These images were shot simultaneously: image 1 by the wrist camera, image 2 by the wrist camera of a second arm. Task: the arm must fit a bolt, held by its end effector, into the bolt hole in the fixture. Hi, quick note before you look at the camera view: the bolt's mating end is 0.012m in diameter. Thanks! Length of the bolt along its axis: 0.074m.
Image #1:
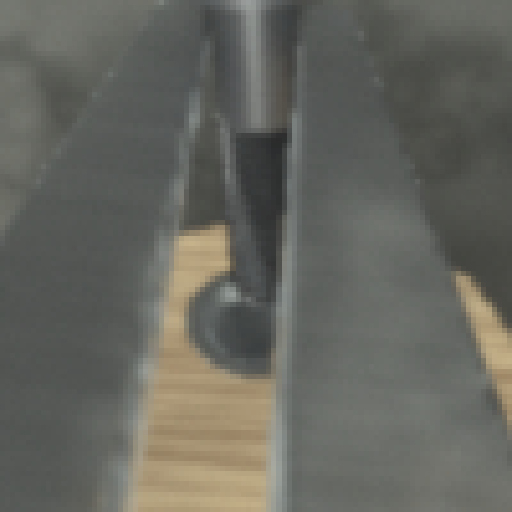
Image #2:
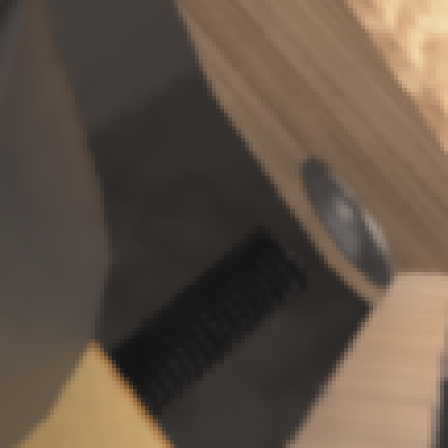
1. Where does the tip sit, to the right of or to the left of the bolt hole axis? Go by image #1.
right

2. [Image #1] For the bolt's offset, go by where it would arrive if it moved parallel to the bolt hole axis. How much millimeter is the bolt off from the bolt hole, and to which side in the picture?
2 mm to the right
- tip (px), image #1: [268, 279]
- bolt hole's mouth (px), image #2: [344, 225]
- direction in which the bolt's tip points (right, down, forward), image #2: [0.71, -0.62, 0.33]
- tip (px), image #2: [284, 255]
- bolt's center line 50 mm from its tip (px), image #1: [255, 38]
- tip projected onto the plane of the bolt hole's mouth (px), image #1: [262, 319]
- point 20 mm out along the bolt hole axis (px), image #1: [263, 235]
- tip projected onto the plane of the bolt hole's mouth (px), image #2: [338, 219]
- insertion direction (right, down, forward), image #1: [-0.06, 0.80, 0.59]
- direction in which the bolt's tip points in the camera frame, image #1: [0.06, 0.78, 0.62]
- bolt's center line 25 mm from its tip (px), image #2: [153, 366]
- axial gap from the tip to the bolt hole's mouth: 10 mm
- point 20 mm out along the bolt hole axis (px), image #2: [233, 302]

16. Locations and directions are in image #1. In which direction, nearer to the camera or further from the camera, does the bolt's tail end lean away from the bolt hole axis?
nearer
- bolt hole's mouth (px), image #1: [253, 320]
